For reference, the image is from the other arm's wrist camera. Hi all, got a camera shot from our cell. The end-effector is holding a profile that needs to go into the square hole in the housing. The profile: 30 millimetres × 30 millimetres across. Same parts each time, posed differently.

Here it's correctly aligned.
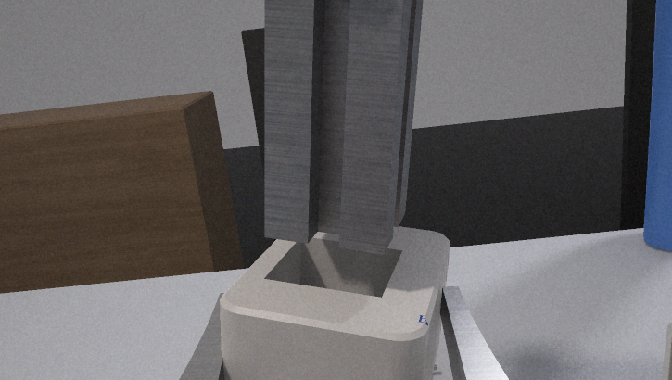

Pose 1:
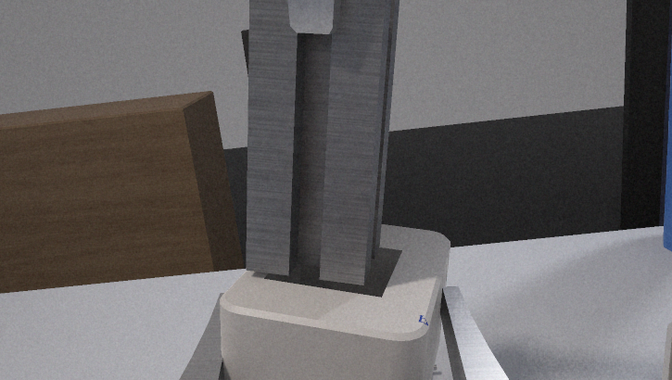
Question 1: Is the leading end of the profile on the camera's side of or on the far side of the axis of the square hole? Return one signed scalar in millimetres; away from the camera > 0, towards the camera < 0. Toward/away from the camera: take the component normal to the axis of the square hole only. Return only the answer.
1.4
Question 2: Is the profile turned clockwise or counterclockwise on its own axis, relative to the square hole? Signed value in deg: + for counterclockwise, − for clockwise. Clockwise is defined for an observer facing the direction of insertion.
4
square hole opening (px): (337, 263)
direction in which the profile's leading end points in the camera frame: [-0.06, 0.95, 0.30]
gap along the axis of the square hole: 1.1 mm

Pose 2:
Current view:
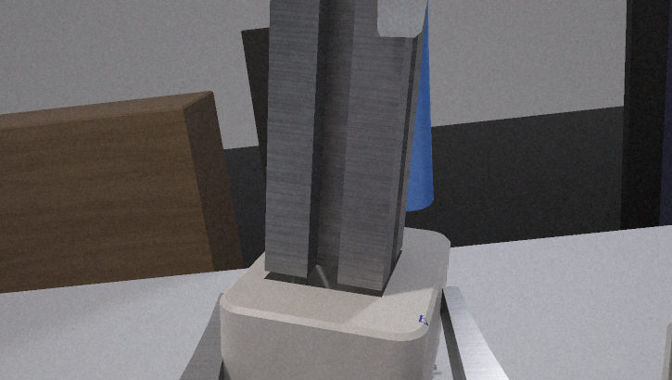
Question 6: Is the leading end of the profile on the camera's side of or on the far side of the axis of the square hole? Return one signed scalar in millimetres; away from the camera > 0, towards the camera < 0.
0.1
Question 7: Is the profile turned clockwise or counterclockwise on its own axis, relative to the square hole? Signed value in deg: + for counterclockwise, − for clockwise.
0
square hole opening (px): (337, 263)
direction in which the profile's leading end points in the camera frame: [-0.07, 0.93, 0.36]
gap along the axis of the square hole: 1.8 mm

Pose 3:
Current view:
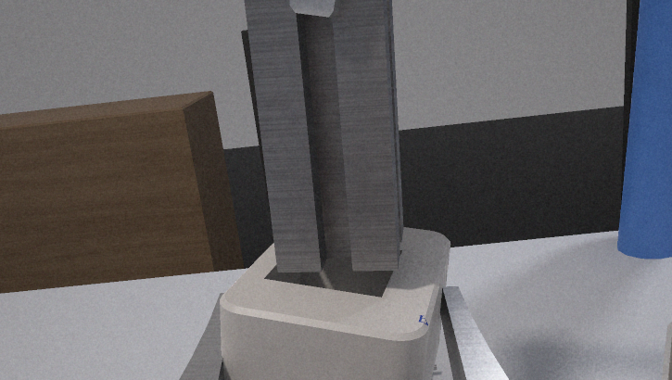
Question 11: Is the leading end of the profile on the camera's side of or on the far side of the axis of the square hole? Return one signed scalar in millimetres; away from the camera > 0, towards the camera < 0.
1.2
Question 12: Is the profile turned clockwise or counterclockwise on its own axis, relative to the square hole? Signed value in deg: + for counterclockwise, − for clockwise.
7
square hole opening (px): (337, 263)
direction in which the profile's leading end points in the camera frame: [0.08, 0.94, 0.32]
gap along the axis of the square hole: 3.9 mm

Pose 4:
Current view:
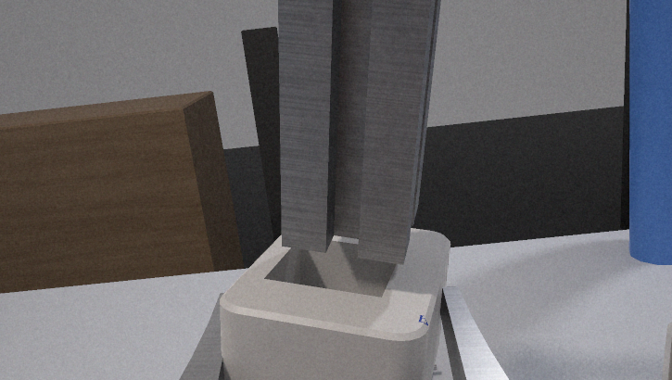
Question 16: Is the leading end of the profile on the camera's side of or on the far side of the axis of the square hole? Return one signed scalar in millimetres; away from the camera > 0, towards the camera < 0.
-1.0
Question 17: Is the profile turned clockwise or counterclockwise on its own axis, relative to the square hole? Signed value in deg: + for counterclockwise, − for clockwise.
2
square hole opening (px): (337, 263)
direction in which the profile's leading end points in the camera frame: [-0.04, 0.86, 0.51]
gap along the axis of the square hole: 11.8 mm
